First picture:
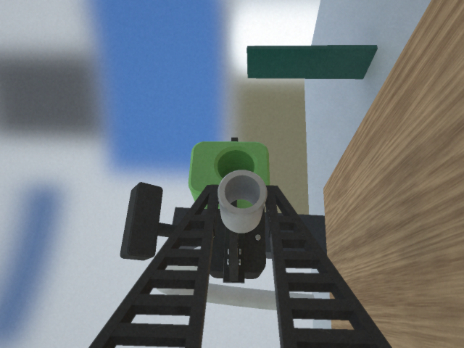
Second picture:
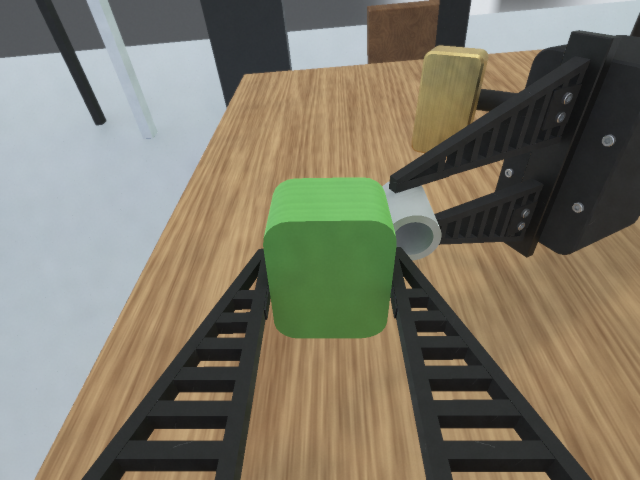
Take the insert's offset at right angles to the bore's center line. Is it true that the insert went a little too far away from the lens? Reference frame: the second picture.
Yes

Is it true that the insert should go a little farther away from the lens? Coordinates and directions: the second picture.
No

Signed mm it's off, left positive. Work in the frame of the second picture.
-30.4 mm
